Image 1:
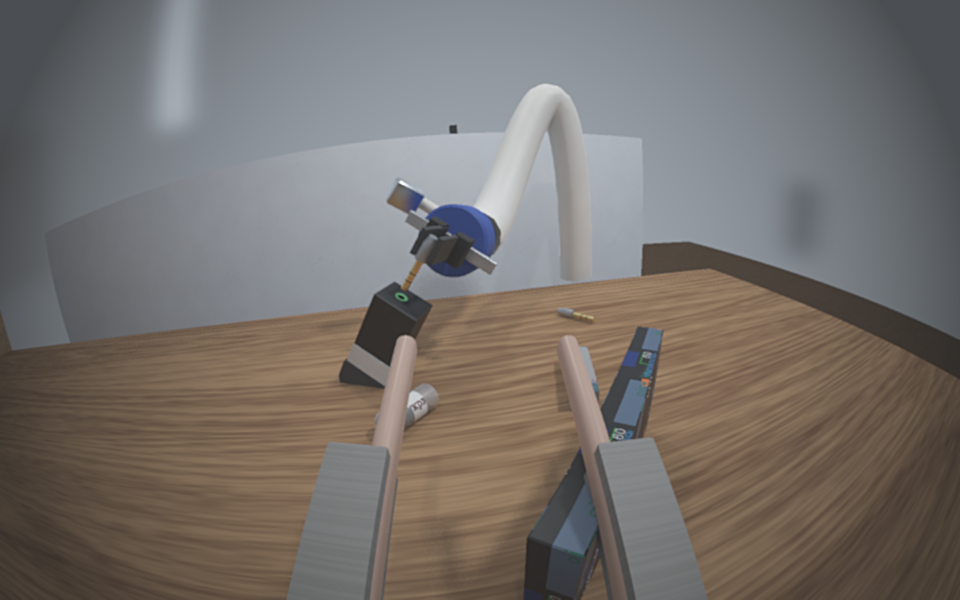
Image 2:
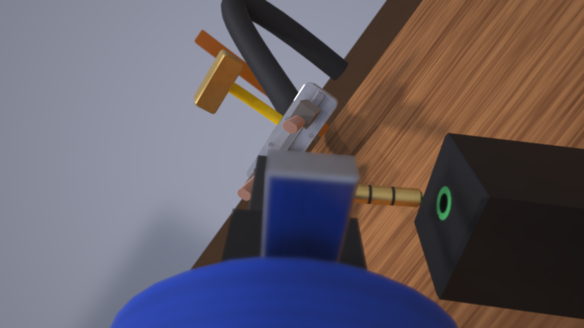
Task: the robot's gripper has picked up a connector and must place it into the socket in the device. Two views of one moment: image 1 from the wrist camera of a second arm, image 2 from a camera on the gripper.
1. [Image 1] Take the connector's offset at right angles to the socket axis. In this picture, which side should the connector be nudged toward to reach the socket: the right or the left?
It should be nudged toward the right.

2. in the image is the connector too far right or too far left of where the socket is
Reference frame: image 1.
too far left

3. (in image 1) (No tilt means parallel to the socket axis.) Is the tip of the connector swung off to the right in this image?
No.

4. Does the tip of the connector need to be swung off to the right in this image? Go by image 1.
Yes.

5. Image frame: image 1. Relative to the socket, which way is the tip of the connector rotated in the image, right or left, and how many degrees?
Left, 3 degrees
